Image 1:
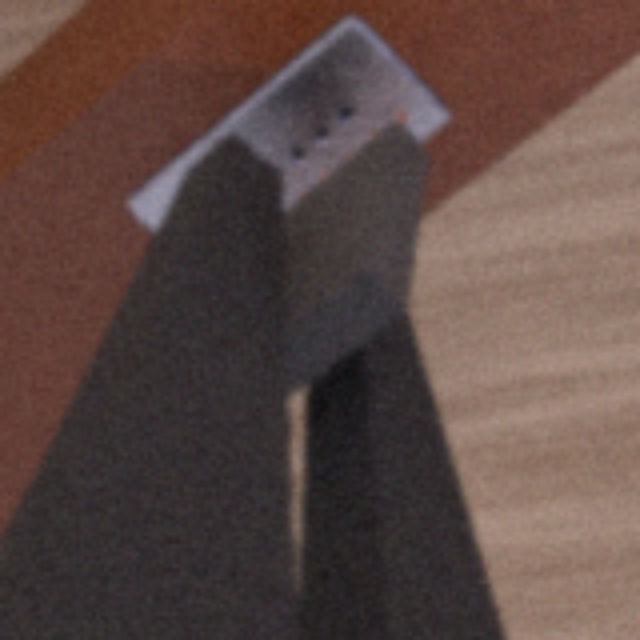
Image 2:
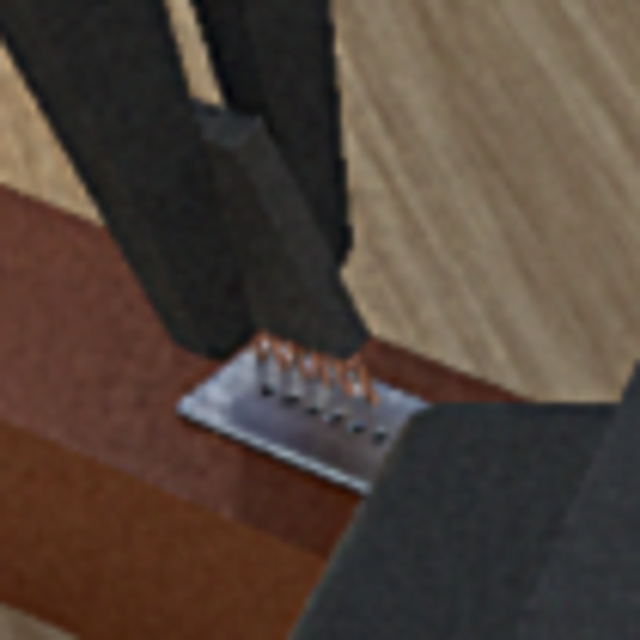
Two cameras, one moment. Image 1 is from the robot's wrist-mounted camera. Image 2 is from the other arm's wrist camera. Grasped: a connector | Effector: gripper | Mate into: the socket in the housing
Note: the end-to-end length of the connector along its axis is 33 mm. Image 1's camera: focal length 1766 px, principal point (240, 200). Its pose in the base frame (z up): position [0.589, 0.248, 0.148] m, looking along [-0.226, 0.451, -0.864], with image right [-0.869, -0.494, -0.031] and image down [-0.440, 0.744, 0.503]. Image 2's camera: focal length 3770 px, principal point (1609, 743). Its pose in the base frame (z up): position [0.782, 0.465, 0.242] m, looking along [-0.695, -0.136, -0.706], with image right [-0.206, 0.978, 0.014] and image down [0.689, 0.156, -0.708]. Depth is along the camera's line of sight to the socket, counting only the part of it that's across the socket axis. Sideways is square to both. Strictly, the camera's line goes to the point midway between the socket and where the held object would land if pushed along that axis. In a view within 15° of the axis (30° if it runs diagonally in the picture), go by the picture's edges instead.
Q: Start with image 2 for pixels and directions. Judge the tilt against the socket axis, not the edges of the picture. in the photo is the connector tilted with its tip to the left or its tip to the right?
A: right
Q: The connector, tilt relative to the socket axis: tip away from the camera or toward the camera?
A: Away
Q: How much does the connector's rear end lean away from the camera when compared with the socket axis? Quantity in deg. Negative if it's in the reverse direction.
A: -5.9
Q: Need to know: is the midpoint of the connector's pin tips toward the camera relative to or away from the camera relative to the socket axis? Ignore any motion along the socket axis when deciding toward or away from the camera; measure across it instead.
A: Away
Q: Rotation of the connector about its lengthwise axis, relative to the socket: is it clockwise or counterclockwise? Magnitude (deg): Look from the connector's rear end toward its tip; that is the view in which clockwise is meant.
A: 1.1° counterclockwise
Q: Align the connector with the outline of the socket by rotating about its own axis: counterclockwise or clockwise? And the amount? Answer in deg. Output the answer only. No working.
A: 1.1° clockwise
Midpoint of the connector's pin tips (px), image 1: (340, 167)
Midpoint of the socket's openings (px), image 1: (285, 164)
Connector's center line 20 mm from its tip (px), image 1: (312, 273)
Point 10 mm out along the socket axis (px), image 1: (284, 231)
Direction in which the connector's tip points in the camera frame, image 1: [0.15, -0.37, 0.92]
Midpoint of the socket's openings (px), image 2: (323, 412)
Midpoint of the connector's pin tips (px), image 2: (318, 380)
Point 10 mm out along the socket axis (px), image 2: (297, 322)
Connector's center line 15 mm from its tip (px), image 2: (255, 262)
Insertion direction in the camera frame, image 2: [-0.01, 0.71, 0.71]
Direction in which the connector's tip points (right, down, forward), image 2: [0.08, 0.59, 0.80]
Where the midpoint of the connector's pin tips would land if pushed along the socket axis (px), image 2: (319, 383)
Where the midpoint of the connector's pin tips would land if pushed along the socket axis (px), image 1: (340, 164)
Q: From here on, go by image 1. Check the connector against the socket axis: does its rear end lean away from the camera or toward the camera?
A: Toward
